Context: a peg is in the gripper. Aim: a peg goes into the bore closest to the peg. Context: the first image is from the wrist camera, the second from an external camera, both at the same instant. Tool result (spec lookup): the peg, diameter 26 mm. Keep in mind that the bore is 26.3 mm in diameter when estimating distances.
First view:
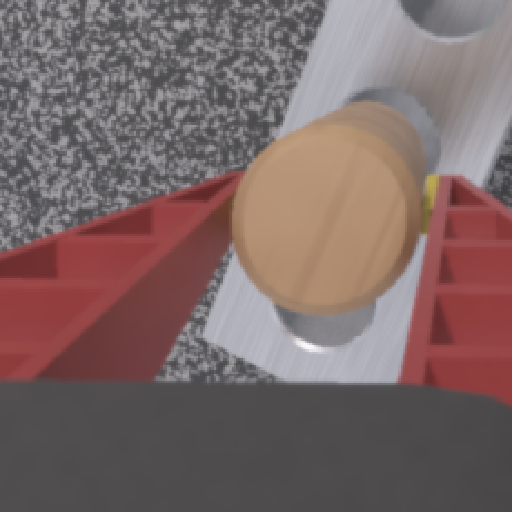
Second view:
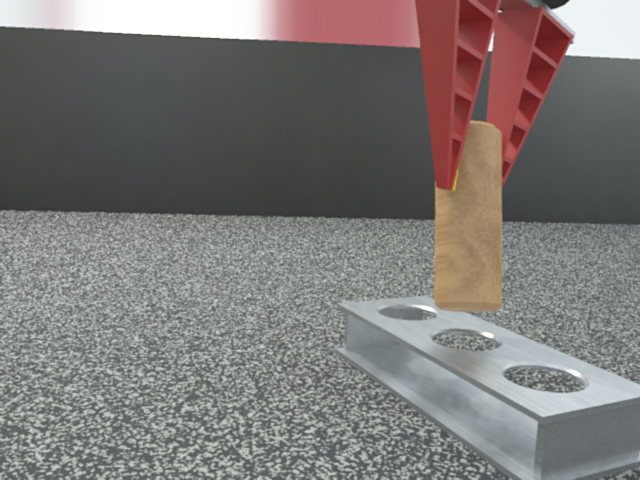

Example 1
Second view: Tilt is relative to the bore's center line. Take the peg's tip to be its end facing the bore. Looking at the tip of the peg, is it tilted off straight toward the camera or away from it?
Toward
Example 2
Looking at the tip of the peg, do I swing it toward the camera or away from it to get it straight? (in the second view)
Away
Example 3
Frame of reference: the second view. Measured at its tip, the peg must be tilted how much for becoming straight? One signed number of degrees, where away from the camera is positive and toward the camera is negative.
+19°
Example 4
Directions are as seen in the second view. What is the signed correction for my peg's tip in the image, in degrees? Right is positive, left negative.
-4°
